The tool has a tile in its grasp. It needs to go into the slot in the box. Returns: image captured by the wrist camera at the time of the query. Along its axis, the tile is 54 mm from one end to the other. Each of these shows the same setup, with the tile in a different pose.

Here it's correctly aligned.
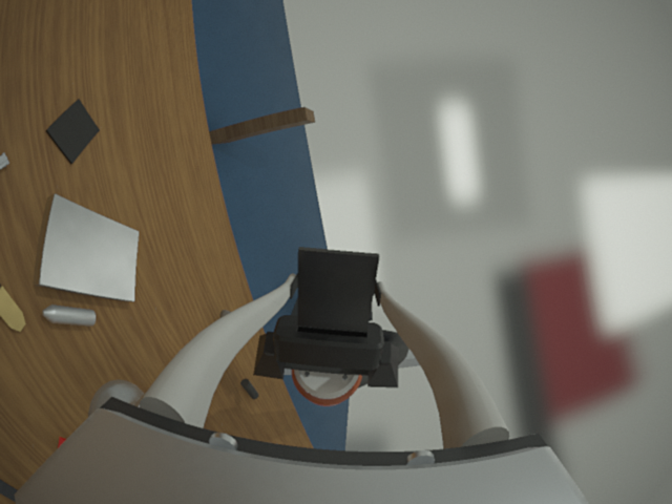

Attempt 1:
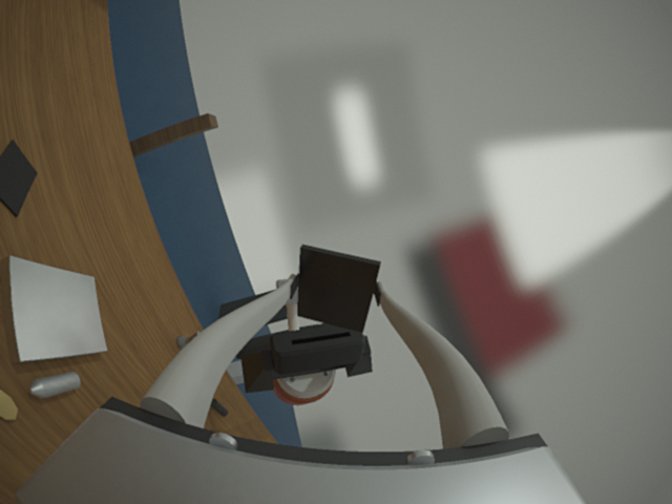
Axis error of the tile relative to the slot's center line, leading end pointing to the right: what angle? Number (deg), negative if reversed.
-3

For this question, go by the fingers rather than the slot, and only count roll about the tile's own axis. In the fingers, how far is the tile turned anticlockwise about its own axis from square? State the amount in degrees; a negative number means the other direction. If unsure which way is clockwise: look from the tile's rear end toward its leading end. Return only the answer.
-10

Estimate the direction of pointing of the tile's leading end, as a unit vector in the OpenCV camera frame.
[-0.12, 0.84, 0.53]

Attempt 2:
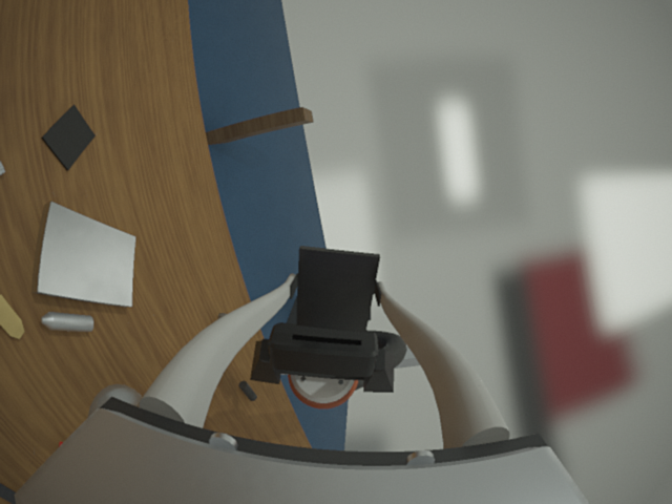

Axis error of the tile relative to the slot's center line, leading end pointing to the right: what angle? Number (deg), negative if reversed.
-1

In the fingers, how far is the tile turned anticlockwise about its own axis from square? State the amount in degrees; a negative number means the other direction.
0

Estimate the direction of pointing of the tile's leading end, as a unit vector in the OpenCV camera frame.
[-0.10, 0.91, 0.41]
